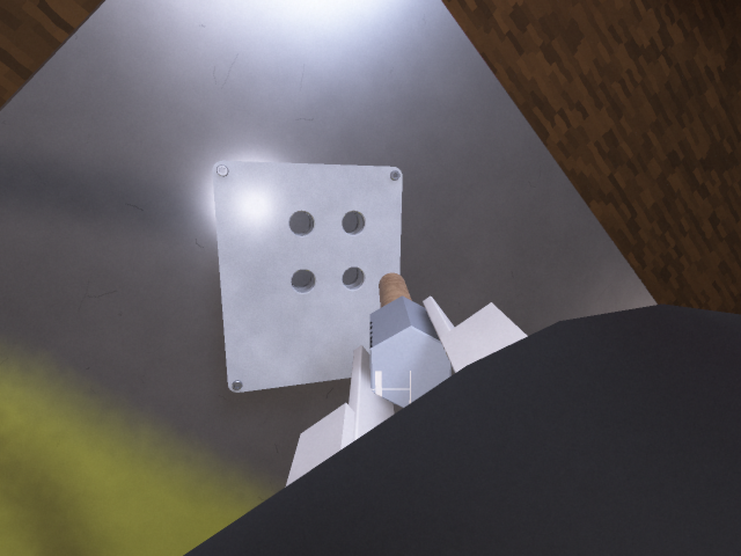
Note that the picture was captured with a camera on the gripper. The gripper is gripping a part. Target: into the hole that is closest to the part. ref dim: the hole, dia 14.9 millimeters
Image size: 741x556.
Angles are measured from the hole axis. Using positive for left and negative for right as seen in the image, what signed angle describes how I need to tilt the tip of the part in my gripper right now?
17°
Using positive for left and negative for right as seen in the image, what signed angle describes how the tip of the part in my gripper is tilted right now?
-17°
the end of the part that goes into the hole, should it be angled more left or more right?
left
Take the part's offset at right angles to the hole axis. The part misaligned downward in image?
No
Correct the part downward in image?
Yes
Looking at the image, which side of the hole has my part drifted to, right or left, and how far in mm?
Right, 4.5 mm
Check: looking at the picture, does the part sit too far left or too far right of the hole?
Too far right
